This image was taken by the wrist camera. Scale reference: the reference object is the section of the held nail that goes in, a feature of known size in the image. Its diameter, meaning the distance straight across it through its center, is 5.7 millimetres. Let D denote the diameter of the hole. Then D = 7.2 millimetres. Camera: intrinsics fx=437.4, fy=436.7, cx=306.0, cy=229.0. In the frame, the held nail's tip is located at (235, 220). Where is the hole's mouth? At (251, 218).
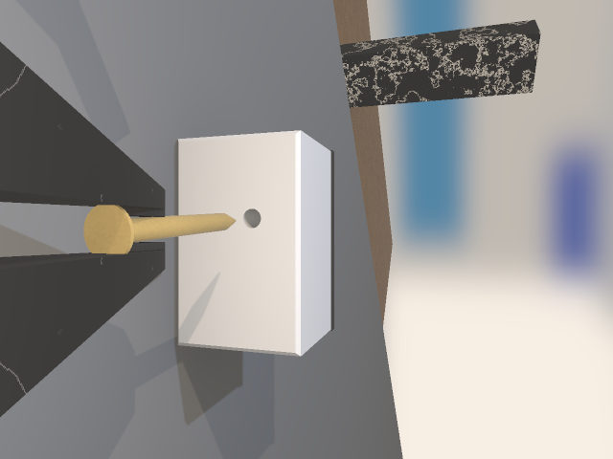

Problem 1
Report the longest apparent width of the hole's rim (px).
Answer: 19 px
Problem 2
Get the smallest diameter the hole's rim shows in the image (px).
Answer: 18 px
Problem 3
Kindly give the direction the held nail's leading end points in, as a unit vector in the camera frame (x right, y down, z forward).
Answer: [0.31, -0.06, 0.95]
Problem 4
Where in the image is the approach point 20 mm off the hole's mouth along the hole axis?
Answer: (226, 217)
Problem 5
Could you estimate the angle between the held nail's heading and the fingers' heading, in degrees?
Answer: 4°
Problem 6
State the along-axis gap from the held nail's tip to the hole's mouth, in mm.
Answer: 12.3 mm
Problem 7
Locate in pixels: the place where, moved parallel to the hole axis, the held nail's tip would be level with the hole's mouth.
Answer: (250, 221)
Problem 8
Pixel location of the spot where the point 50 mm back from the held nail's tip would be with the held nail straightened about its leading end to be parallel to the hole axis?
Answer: (138, 216)
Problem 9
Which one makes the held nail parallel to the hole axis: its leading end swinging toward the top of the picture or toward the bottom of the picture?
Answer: down
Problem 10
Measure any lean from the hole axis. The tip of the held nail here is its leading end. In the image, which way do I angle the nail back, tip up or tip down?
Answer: Tip down
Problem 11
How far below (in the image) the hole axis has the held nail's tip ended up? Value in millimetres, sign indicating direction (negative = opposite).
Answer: 1.1
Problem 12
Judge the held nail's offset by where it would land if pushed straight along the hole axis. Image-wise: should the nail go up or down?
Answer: Up
